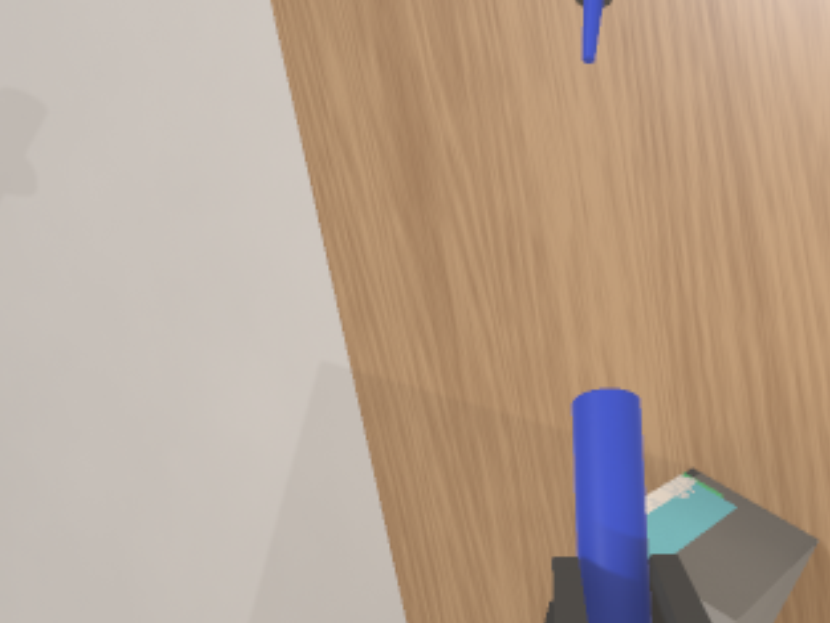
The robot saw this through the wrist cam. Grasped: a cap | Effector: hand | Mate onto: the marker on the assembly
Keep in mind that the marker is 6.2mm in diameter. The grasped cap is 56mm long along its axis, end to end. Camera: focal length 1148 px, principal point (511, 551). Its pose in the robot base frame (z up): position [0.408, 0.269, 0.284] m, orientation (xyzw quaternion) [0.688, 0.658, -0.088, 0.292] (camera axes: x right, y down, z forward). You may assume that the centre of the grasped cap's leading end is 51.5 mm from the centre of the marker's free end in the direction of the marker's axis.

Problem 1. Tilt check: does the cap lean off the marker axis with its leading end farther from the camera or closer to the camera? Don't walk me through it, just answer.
Farther
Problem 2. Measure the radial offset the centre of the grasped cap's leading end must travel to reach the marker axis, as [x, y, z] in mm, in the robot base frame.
[0.0, -7.1, 0.1]
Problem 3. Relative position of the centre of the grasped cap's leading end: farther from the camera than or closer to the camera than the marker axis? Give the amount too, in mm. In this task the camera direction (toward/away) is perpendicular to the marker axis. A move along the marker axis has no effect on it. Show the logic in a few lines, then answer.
Leading end at (606, 400), marker at (588, 60)
Gap along the axis ≈ 51.5 mm
Pushed straight on, it lands at (632, 51)
Its miss has a component of 11.1 px closer to the camera
Scale that way ≈ 3.38 px/mm
Offset = 11.1 / 3.38 = 3.3 mm
Final answer: Closer, 3.3 mm
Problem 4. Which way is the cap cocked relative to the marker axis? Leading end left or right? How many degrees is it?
Left, 6°
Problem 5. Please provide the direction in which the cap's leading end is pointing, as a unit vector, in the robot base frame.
[-0.86, -0.18, -0.47]
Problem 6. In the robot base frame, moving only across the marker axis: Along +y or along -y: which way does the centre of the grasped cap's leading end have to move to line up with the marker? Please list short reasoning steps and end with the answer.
Move right ≈ -6.3 mm, along [0.18, 0.88, -0.44]
Move farther from the camera ≈ 3.3 mm, along [0.33, -0.47, -0.82]
y: -6.3 × 0.88 + 3.3 × -0.47 = -7.1 mm
Final answer: -y
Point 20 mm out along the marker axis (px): (578, 191)
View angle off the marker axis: 63°
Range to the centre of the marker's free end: 18.6 cm
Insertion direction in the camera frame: [0.08, -0.99, 0.06]
